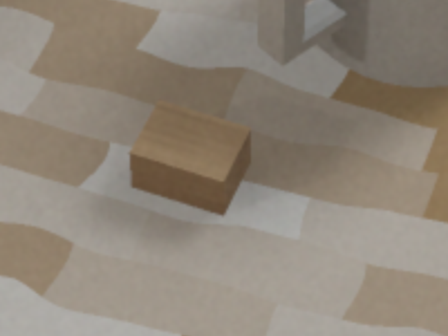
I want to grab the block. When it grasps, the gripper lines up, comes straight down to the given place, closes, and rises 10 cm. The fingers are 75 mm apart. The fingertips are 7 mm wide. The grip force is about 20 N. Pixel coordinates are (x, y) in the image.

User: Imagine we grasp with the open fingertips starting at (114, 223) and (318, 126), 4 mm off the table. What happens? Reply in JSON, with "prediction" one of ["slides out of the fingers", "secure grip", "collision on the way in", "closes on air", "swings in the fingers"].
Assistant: {"prediction": "secure grip"}
